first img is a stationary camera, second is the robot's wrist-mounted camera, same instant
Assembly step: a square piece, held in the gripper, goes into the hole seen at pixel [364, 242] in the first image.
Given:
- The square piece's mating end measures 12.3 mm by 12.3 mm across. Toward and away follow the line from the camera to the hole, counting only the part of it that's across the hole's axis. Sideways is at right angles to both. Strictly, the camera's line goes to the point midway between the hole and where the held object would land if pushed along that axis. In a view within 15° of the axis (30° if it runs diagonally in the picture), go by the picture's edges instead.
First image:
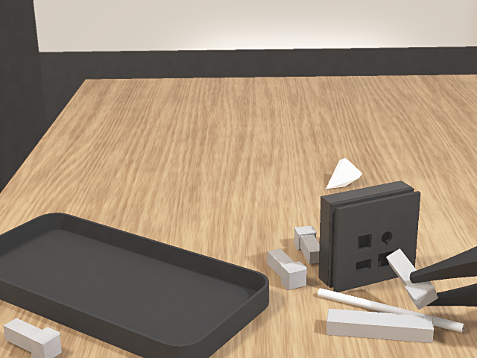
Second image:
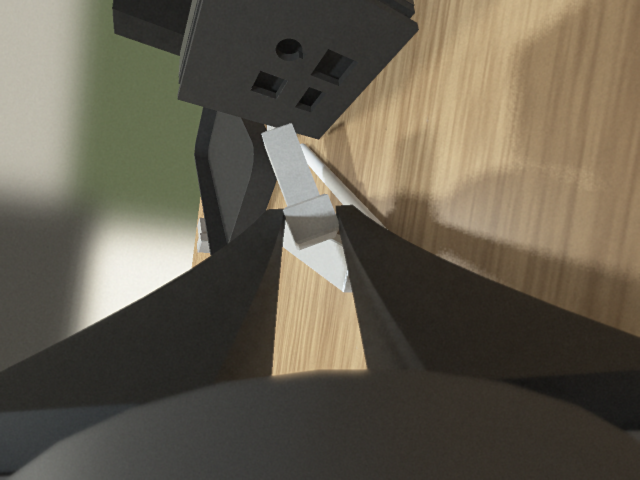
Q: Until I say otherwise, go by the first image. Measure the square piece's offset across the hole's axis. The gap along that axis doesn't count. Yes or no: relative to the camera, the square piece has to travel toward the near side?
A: Yes
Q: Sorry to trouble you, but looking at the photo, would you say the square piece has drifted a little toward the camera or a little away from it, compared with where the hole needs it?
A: away
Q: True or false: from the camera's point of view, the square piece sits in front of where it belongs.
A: False
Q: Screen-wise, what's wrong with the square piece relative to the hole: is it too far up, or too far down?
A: It's too far up on the screen.
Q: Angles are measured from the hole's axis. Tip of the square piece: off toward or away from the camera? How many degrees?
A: Toward, 13°
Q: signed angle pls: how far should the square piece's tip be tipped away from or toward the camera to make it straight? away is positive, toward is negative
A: +13°
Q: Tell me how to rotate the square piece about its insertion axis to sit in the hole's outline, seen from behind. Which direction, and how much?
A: Clockwise, 30 degrees
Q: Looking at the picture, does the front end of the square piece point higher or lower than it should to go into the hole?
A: higher
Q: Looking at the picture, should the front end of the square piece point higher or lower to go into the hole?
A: lower
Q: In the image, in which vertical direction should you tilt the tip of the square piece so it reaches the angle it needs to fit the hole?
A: Down
